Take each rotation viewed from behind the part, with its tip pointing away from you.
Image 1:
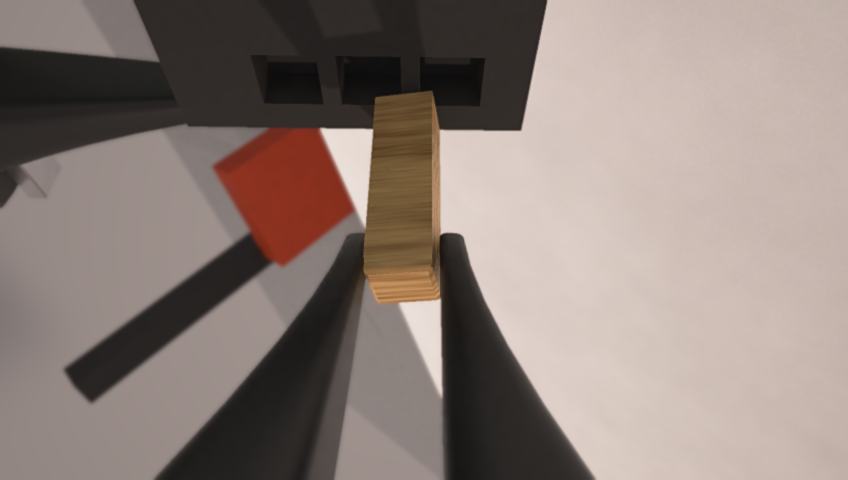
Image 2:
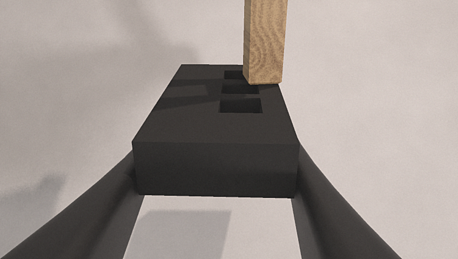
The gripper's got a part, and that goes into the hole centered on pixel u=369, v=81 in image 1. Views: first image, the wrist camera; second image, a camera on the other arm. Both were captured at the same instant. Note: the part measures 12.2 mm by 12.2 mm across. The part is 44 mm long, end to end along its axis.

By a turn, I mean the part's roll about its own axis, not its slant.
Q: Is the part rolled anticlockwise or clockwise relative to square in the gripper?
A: anticlockwise

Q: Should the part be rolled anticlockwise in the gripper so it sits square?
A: no
